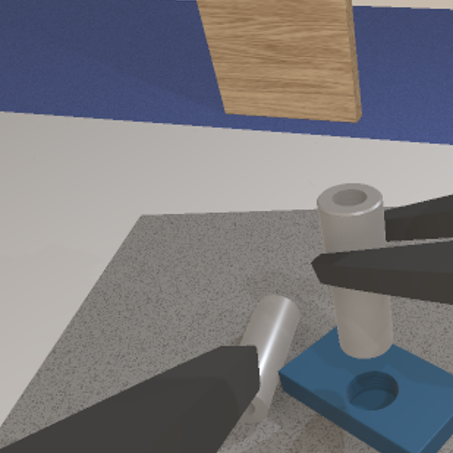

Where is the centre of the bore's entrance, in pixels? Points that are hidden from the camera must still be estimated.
(372, 390)
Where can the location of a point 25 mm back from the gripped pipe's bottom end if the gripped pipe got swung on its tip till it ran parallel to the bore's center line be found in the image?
(362, 302)
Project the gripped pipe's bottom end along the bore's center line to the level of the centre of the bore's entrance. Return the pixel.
(371, 378)
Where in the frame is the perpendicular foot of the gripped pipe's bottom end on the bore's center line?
(367, 351)
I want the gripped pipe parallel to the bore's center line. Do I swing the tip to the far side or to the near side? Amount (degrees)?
0°
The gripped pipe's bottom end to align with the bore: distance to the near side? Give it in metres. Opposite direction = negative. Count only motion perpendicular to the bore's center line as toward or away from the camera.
0.0086
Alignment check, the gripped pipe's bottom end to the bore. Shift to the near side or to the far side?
Near side
